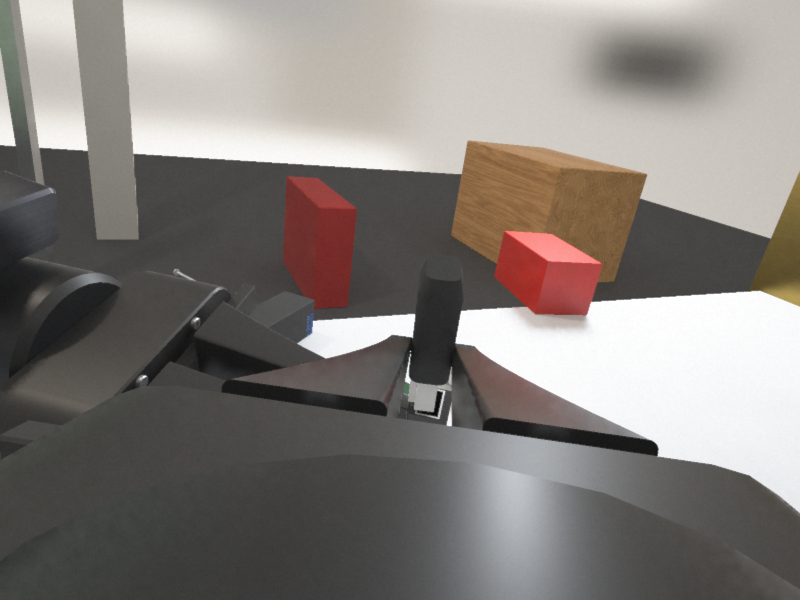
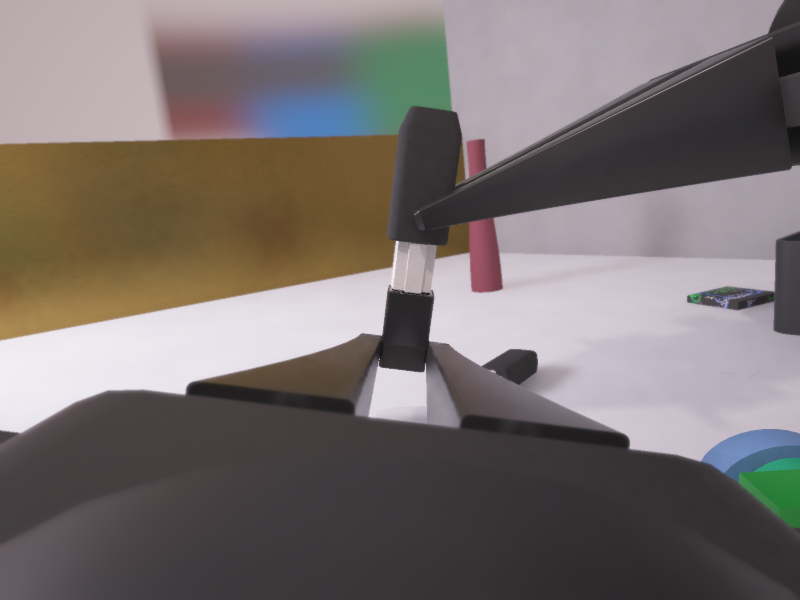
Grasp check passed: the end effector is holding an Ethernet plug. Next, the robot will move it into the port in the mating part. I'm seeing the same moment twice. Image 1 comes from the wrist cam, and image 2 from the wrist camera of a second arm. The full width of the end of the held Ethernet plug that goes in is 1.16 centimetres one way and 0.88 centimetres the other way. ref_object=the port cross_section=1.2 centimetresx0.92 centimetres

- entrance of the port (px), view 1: [430, 402]
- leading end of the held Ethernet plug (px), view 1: [424, 398]
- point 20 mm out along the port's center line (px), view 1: [437, 358]
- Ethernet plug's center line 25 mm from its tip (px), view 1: [432, 342]
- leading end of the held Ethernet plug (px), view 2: [410, 289]
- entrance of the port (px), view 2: [411, 290]
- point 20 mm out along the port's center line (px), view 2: [419, 227]
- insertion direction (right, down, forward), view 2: [-0.12, 0.97, 0.19]
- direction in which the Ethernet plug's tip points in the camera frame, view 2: [-0.12, 0.97, 0.19]
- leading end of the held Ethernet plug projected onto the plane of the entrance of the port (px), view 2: [410, 292]
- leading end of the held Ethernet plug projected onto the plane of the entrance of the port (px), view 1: [424, 400]
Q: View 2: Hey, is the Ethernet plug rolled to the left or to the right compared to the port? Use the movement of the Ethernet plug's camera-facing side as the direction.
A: right
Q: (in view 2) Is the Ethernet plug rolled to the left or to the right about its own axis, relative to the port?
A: right
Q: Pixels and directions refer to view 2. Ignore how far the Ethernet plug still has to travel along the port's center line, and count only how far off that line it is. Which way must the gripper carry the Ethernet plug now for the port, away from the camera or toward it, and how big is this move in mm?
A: Away from the camera, 2 mm.
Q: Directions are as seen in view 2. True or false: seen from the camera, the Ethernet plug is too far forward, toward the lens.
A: True
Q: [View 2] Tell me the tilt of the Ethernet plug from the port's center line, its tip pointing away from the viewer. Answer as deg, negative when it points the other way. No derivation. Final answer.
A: 0
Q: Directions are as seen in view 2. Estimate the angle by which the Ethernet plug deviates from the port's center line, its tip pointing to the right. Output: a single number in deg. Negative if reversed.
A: 0
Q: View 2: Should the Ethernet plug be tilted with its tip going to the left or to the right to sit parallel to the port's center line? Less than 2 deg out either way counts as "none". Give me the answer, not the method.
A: none
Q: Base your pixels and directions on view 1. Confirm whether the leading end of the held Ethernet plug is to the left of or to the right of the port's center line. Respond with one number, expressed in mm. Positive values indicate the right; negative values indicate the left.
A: -2
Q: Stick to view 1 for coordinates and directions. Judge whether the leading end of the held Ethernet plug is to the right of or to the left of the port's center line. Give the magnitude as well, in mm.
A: 2 mm left
